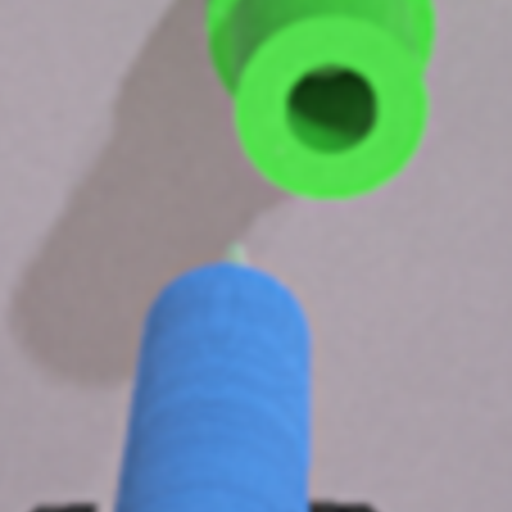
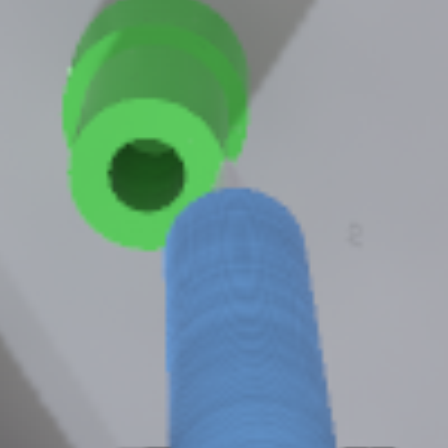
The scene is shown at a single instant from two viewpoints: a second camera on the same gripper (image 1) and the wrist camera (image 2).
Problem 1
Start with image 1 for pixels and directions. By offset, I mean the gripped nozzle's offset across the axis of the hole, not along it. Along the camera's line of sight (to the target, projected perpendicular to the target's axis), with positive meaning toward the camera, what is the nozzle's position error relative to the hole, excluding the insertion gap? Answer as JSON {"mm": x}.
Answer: {"mm": -4.8}
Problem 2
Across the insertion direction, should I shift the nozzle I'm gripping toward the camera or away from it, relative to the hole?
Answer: I should shift it toward the camera.
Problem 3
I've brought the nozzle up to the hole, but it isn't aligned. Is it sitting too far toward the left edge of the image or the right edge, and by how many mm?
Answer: The left edge, 8.1 mm
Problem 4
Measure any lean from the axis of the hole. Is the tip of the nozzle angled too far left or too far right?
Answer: Too far right
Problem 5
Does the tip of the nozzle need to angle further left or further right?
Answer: Further left
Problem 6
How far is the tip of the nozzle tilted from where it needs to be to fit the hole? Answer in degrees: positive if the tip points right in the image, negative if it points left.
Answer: +2°
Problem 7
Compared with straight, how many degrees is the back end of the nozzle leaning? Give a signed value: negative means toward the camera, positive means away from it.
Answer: -4°
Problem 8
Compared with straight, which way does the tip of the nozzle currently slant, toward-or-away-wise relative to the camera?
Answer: Away from the camera
